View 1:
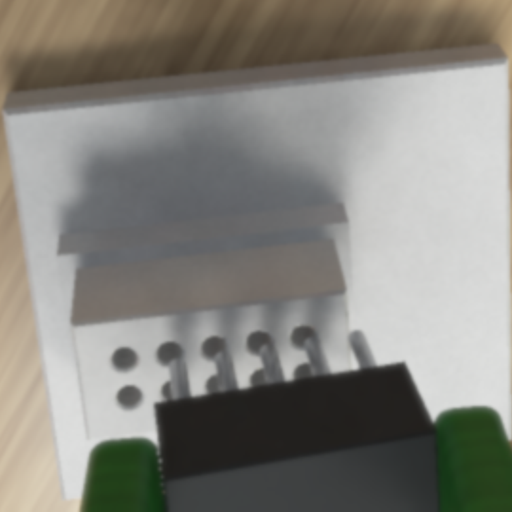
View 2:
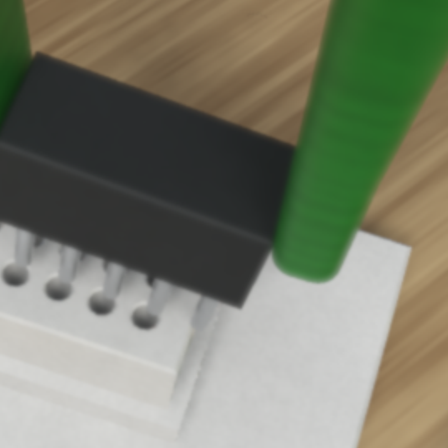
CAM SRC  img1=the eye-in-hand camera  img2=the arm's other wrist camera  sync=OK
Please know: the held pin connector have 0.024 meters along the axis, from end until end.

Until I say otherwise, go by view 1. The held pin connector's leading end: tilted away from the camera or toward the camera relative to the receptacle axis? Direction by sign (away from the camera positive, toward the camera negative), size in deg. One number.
4

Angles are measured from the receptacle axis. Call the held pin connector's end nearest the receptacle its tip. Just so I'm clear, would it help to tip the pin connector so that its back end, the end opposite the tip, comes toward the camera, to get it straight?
No

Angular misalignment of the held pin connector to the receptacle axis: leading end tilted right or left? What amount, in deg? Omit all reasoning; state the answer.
left, 4°

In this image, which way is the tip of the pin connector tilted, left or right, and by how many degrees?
Left, 4 degrees

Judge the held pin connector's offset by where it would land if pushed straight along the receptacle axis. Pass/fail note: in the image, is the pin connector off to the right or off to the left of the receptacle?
Off to the right

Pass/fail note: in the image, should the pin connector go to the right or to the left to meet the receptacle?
To the left

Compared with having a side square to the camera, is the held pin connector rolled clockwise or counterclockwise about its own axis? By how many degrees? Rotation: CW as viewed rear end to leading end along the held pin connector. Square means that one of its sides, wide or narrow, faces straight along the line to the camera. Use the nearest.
clockwise, 9°
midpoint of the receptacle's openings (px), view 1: (216, 367)
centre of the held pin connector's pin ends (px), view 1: (269, 371)
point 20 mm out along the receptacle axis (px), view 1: (225, 485)
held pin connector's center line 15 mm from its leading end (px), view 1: (291, 449)
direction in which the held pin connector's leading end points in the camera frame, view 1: [-0.20, -0.26, 0.95]
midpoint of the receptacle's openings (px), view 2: (66, 267)
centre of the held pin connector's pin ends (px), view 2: (118, 271)
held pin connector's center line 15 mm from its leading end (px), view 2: (138, 198)
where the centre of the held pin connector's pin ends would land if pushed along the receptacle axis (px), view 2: (117, 282)
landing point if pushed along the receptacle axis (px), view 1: (267, 358)
